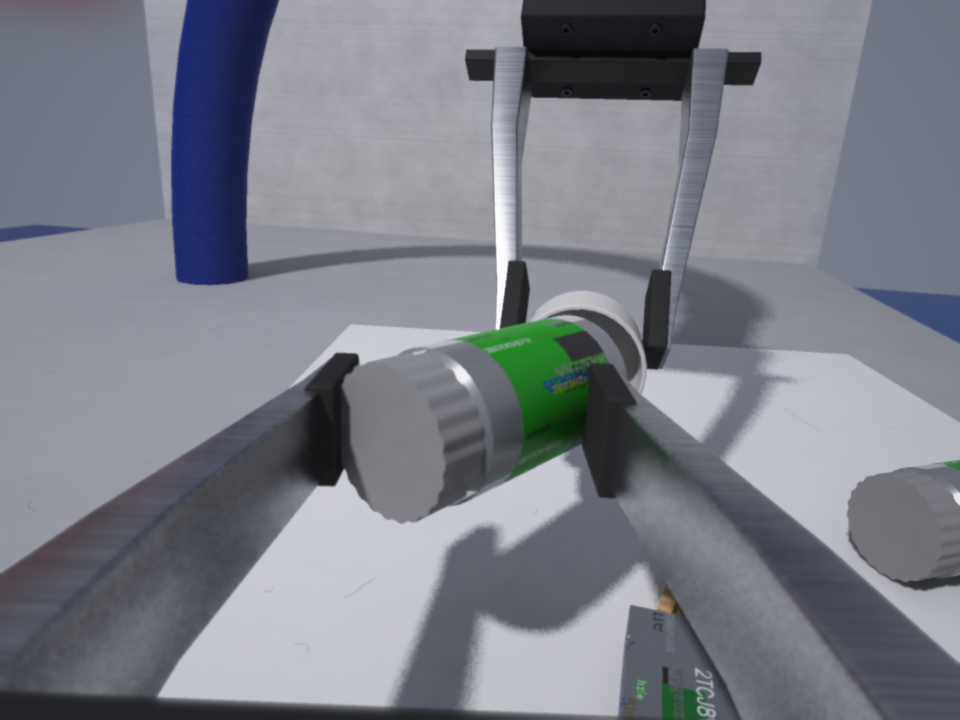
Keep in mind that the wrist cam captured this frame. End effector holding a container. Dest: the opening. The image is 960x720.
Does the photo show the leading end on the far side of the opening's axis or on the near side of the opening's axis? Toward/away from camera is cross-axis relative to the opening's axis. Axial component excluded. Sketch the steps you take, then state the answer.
Leading end at [574, 376], opening at [578, 370]
Gap along the axis ≈ 14.7 mm
Pushed straight in, it lands at [576, 364]
Its miss has a component of 6.5 px to the near side
Scale that way ≈ 2.92 px/mm
Offset = 6.5 / 2.92 = 2.2 mm
Answer: Near side

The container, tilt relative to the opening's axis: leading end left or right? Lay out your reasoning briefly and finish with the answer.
Leading end at [574, 376]
50 mm back along its center line: [466, 414]
If it were straight, that would be at [563, 436]
The difference has a component of 101.7 px left
At about 4.11 px/mm, that's 101.7 / 4.11 = 24.7 mm
Its rear end leans asin(24.7 / 50) = 30° that way, so its leading end points right
Answer: Right
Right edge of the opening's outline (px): [641, 381]
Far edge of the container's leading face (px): [566, 427]
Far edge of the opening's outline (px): [568, 428]
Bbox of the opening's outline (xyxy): [516, 309, 642, 429]
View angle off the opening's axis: 16°
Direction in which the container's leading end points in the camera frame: [0.64, -0.17, 0.75]
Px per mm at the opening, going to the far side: 2.9
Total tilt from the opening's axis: 30°
